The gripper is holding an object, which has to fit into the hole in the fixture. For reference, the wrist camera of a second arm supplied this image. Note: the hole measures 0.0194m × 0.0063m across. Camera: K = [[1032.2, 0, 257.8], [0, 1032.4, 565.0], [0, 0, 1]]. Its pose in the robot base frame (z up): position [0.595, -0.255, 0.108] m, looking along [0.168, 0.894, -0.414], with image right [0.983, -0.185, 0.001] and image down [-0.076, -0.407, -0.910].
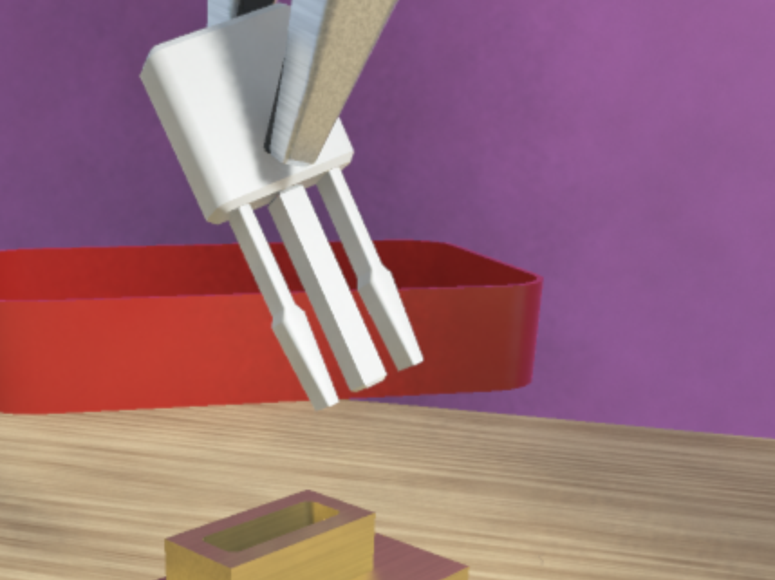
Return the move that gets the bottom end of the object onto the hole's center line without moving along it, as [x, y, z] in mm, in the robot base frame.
[-18.0, -20.7, 0.0]
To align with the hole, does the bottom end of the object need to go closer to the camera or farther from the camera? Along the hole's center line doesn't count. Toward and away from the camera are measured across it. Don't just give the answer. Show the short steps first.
Tip at [369, 385], hole at [273, 525]
Gap along the axis ≈ 11.6 mm
Pushed straight in, it lands at [365, 463]
Its miss has a component of 63.1 px farther from the camera
Scale that way ≈ 2.57 px/mm
Offset = 63.1 / 2.57 = 24.6 mm
Answer: Closer
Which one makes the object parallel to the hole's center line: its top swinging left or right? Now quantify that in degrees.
Right, 26 deg
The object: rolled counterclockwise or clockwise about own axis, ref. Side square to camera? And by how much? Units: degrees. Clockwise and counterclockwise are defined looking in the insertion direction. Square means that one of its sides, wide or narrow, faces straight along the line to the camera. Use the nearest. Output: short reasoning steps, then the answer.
Across its tip, its midline runs from [321, 409] to [415, 363]
Square to the camera, that would run from [317, 410] to [422, 360]
So it's rolled about 26° counterclockwise
Answer: Counterclockwise, 26 deg
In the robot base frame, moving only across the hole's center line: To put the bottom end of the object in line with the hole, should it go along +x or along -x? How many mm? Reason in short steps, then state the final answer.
Move right ≈ -12.2 mm, along [0.97, -0.25, 0.00]
Move farther from the camera ≈ -24.5 mm, along [0.25, 0.97, 0.00]
x: -12.2 × 0.97 + -24.5 × 0.25 = -18.0 mm
Answer: -x, 18.0 mm
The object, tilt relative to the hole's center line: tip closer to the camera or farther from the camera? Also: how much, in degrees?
Closer, 14 deg
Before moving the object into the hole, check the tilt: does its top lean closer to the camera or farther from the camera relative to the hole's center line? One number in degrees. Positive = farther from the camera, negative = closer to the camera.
14
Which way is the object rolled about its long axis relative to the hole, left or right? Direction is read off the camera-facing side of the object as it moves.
Left
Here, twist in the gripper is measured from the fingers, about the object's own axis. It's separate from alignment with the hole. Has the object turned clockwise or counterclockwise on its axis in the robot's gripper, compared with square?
Counterclockwise
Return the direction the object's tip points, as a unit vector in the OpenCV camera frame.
[0.43, 0.89, 0.14]
